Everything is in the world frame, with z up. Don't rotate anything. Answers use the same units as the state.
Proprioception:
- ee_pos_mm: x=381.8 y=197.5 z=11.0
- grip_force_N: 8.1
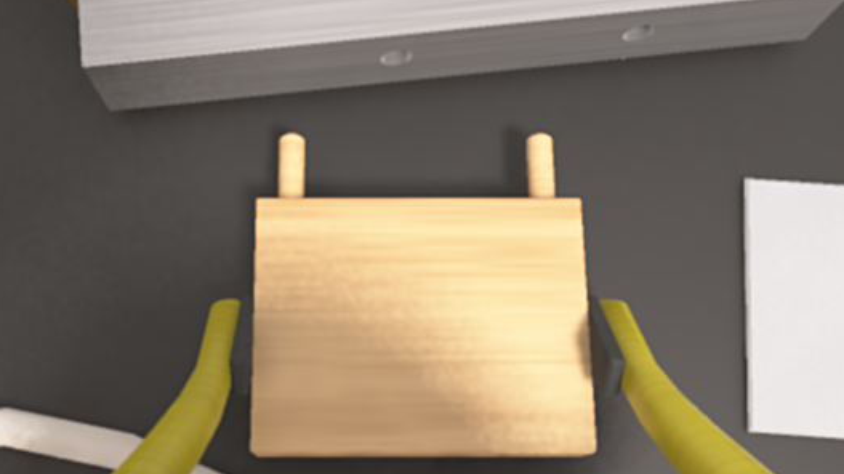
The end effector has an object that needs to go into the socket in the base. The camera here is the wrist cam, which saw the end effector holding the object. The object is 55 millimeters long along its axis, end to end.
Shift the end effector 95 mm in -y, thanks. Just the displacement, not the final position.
x=0.0 y=-95.0 z=0.0

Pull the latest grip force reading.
8.1 N
